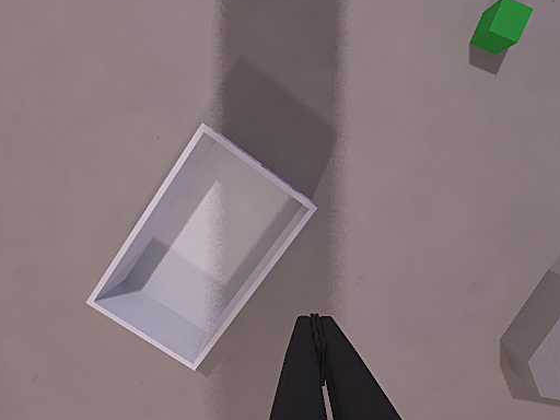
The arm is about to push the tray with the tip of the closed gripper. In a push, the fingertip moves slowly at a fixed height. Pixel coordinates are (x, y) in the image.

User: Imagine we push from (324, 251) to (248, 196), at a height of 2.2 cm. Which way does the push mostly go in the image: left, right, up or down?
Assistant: left

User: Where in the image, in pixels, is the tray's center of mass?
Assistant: (208, 245)

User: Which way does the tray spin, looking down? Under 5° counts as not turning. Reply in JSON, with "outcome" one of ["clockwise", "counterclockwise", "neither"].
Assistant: {"outcome": "counterclockwise"}
